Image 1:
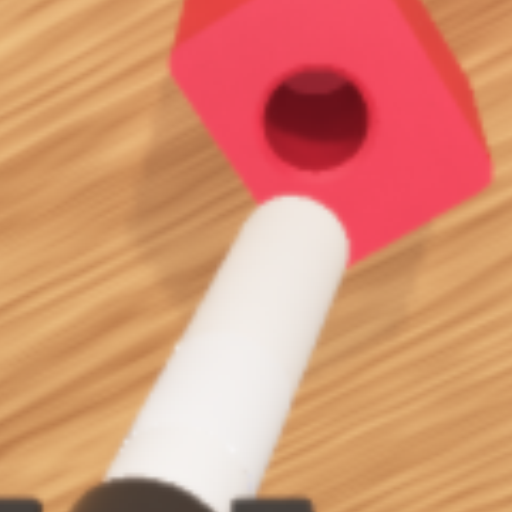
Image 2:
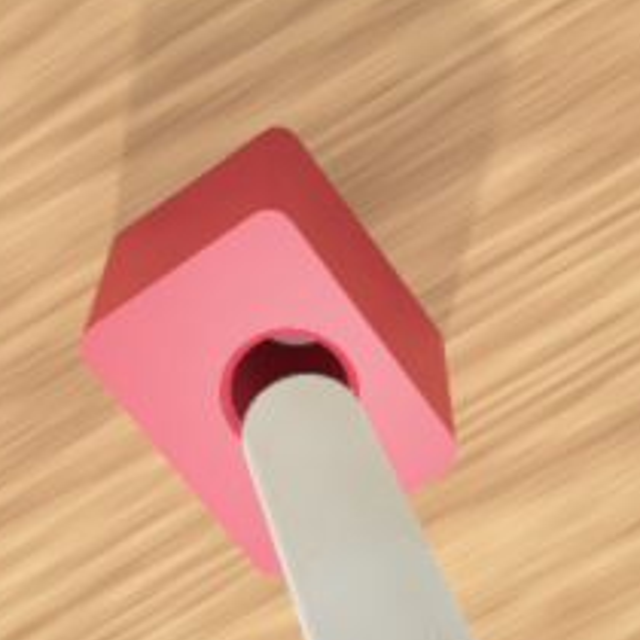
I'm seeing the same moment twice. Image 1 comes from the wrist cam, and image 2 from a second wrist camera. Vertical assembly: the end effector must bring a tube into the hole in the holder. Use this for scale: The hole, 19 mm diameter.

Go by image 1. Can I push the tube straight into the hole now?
No. Swing the tube's rear end 10 degrees to the right, pivoting on its tip. Move the tube 3.4 mm to the right and 8.6 mm toward the viewer. Then push it straight in.
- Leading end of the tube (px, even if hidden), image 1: (294, 246)
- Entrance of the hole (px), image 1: (315, 124)
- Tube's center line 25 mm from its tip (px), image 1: (265, 308)
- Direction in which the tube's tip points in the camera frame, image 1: [0.24, -0.46, 0.86]
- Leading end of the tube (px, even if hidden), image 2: (304, 431)
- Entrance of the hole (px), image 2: (290, 394)
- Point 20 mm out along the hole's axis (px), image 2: (287, 444)
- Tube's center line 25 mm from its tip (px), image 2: (333, 503)
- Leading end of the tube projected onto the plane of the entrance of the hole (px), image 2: (307, 341)
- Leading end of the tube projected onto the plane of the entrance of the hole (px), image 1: (296, 170)
